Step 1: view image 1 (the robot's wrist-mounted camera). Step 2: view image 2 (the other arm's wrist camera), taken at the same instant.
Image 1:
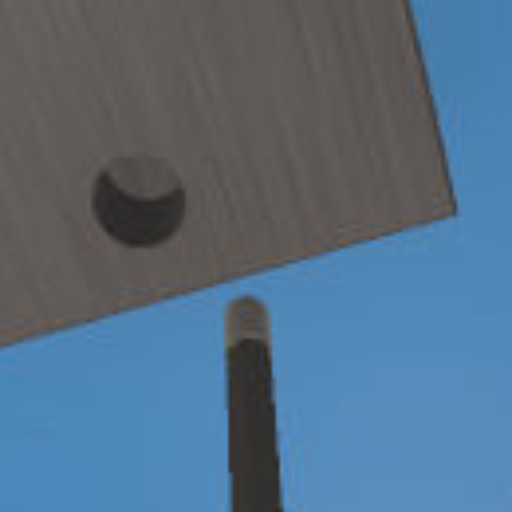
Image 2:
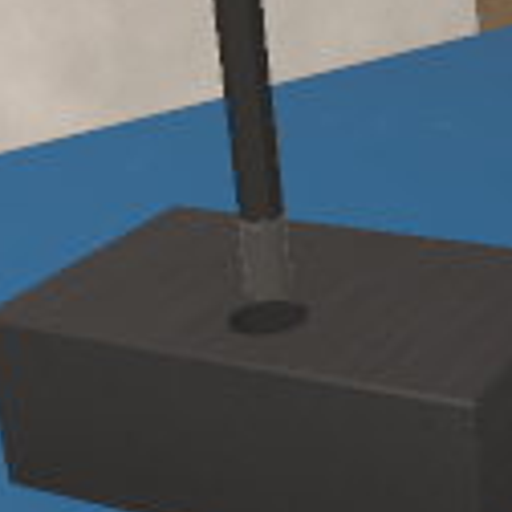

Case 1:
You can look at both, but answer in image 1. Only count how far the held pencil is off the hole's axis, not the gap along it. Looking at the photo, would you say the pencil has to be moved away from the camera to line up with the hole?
No

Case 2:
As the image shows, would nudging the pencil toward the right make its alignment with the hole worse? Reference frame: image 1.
Yes

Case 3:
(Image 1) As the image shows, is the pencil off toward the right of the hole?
Yes

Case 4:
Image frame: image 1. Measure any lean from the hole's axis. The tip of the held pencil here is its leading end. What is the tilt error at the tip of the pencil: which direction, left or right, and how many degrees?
Left, 2°

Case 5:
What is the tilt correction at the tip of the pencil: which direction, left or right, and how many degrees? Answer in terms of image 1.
Right, 2°

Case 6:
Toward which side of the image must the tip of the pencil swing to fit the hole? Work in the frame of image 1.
Right
